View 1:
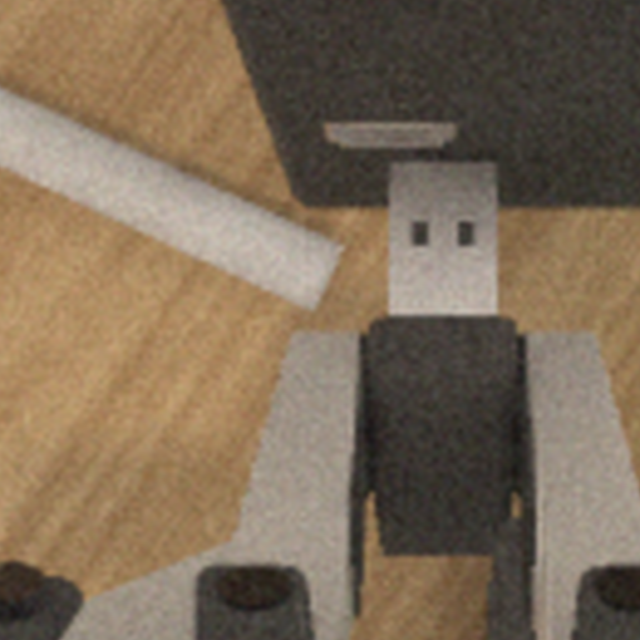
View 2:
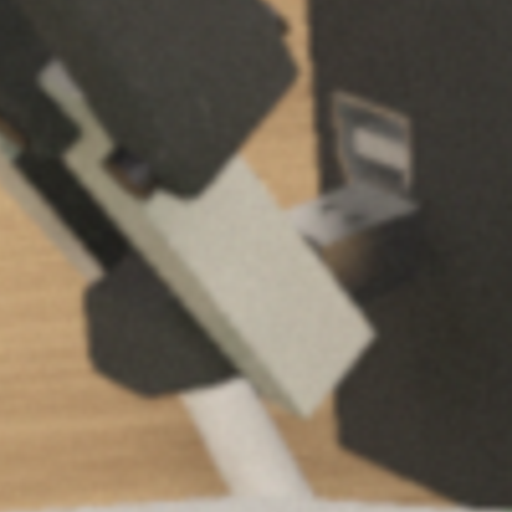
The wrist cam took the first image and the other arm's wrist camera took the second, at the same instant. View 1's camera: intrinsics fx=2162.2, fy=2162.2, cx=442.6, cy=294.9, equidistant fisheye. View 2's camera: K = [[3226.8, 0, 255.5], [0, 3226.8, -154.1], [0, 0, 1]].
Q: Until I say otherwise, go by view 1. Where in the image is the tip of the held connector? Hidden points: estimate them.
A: (443, 169)
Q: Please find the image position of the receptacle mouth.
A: (390, 135)
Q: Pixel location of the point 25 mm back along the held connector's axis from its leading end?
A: (443, 493)
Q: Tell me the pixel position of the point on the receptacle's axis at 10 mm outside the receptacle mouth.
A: (390, 267)
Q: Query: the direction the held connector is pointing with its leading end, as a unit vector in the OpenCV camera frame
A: [0.00, -0.99, 0.14]
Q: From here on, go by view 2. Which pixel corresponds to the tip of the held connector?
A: (394, 232)
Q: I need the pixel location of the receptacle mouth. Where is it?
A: (373, 152)
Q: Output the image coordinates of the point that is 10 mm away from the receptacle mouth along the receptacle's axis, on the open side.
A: (284, 185)
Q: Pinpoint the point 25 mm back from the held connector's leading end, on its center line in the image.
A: (164, 324)
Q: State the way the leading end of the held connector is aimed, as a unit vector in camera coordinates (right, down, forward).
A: [0.78, -0.23, 0.58]
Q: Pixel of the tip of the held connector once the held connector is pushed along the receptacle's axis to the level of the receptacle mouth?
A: (406, 227)
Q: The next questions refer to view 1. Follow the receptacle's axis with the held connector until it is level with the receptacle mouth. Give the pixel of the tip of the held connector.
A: (443, 151)
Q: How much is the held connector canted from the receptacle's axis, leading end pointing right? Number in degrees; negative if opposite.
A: 0.0
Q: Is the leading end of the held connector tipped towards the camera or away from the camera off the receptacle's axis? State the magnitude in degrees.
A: 0.0°
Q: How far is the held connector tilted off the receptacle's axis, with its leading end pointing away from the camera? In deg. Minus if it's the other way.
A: 0.0
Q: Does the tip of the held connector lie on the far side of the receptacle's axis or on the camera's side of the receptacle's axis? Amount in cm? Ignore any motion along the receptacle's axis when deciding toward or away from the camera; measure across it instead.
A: Far side, 0.6 cm
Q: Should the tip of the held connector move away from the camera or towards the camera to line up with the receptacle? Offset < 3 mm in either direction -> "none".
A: Towards
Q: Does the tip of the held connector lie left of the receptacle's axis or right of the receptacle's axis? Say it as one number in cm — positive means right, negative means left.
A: 0.4
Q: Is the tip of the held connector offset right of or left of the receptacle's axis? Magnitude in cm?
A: Right, 0.4 cm
